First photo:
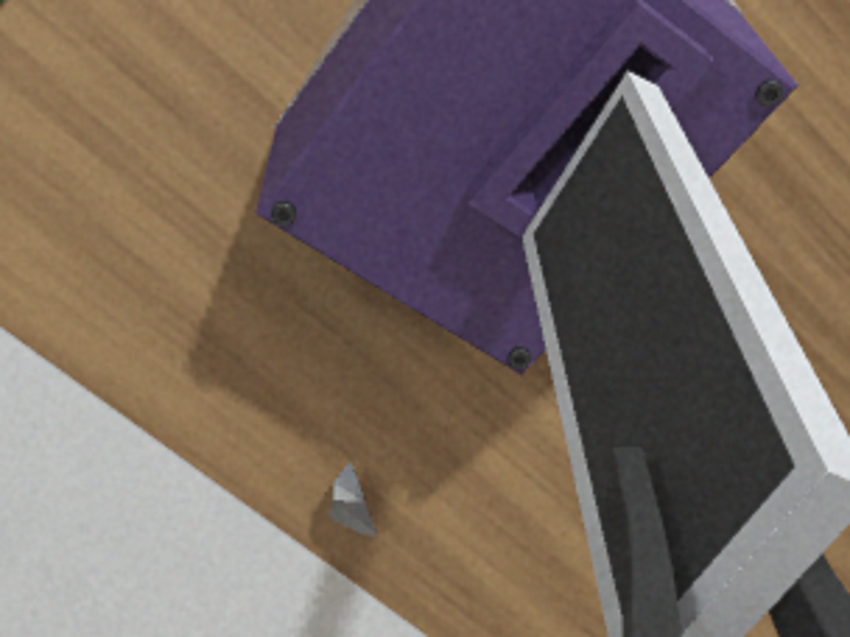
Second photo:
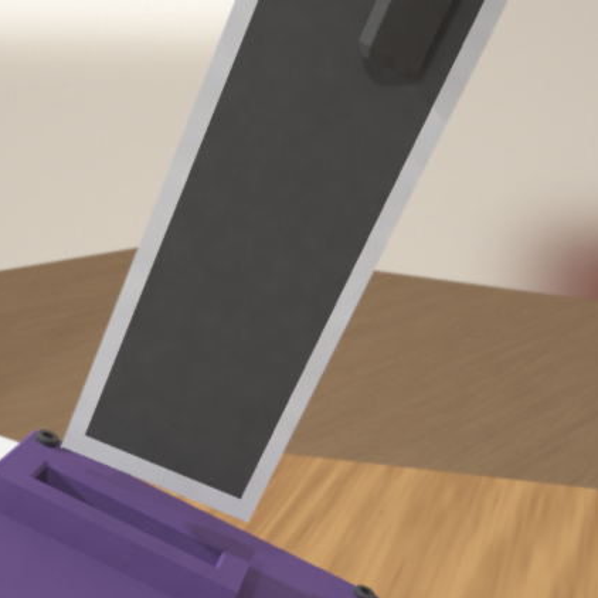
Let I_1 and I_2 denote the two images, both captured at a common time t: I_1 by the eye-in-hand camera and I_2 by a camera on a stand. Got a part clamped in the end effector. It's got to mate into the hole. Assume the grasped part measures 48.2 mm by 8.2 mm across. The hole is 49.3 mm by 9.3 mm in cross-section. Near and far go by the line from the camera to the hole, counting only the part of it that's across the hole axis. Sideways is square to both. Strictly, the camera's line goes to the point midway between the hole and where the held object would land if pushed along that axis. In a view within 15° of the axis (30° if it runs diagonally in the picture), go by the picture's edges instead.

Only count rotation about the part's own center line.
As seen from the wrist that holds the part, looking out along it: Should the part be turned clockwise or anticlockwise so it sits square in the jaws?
Anticlockwise
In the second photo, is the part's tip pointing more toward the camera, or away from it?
Away
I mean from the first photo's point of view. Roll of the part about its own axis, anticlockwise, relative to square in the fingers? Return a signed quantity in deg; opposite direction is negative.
-27
